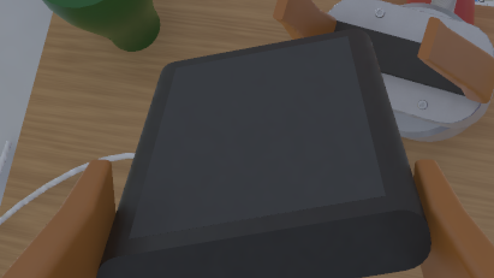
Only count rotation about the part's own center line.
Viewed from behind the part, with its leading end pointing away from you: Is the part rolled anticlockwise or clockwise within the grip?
Anticlockwise

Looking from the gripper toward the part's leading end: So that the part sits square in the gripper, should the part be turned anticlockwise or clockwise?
Clockwise

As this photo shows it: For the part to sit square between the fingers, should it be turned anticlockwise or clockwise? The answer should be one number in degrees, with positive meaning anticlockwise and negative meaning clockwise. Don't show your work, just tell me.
-11

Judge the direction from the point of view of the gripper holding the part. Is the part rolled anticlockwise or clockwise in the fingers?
Anticlockwise
